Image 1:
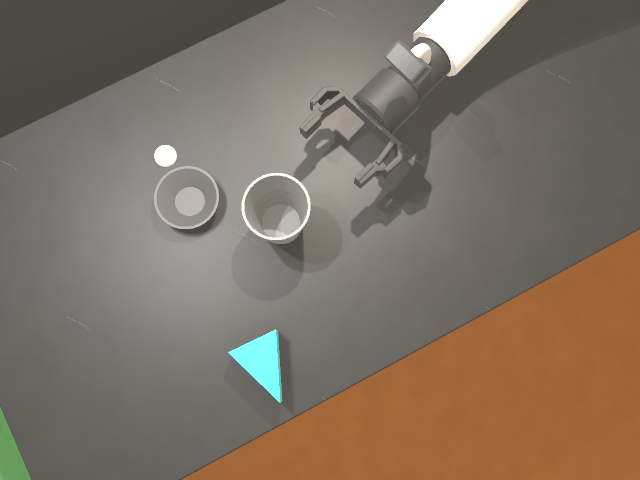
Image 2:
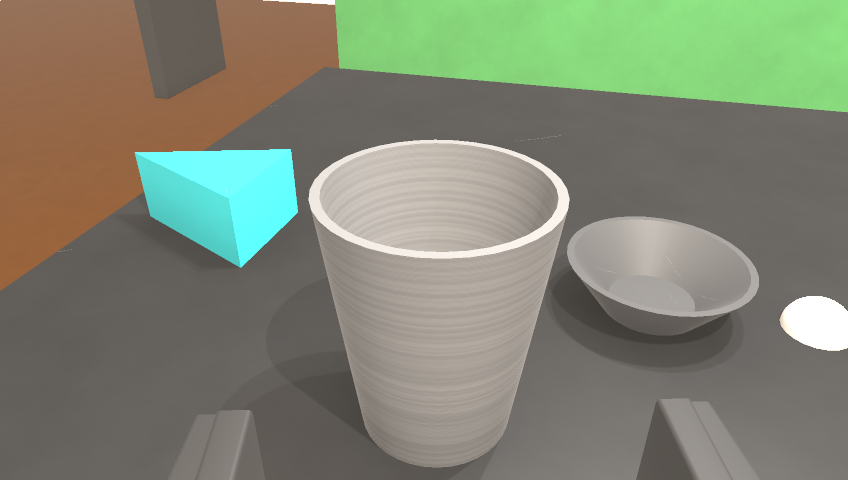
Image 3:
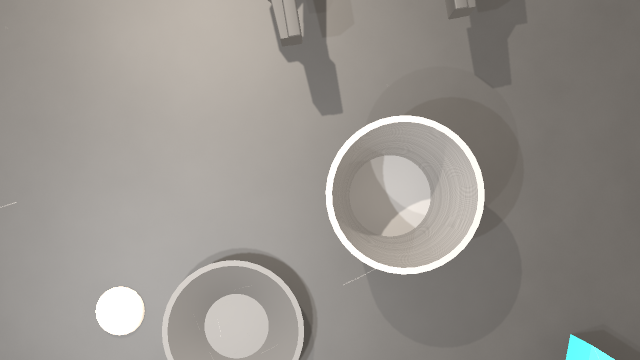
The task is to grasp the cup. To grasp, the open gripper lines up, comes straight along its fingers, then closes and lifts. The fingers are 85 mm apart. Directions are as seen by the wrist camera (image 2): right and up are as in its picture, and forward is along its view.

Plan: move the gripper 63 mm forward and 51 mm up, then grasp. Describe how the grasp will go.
It's held firmly, and lifts cleanly.

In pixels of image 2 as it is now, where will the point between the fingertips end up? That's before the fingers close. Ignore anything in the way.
[444, 224]

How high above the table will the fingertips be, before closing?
97 mm
